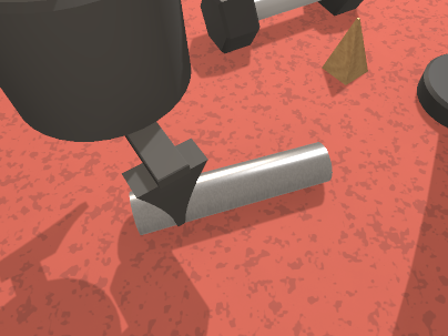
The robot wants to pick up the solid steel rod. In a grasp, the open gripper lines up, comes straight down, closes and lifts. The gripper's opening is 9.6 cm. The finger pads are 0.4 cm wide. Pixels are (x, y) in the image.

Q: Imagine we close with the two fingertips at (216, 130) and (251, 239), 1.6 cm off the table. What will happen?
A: It's held firmly, and lifts cleanly.
